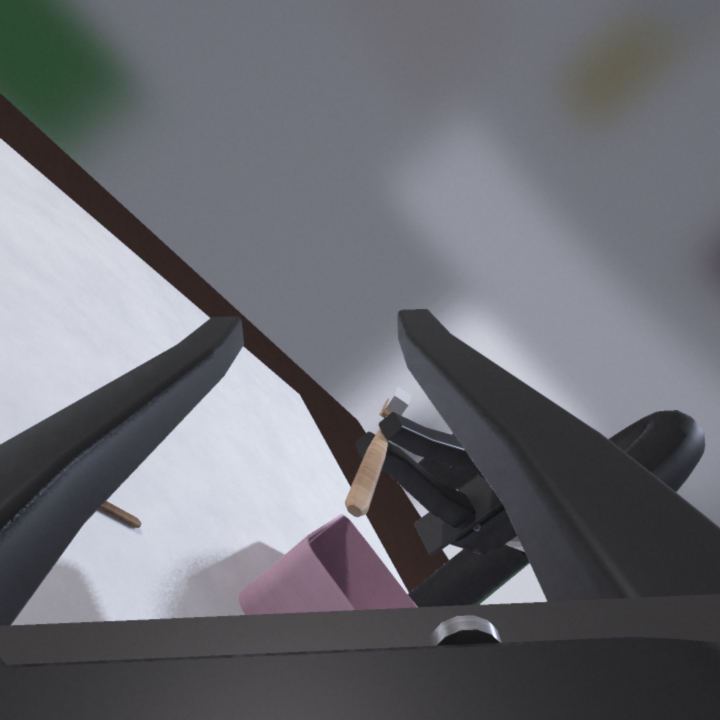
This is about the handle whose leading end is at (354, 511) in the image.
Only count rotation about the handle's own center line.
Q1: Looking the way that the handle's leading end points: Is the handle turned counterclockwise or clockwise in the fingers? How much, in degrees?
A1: clockwise, 15°
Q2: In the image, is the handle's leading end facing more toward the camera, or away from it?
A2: toward
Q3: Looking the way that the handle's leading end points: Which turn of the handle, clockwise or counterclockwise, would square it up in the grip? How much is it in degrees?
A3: counterclockwise, 15°
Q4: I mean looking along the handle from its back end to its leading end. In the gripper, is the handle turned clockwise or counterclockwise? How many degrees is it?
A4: clockwise, 15°
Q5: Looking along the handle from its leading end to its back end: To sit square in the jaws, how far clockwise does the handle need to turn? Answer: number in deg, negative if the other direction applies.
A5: 15
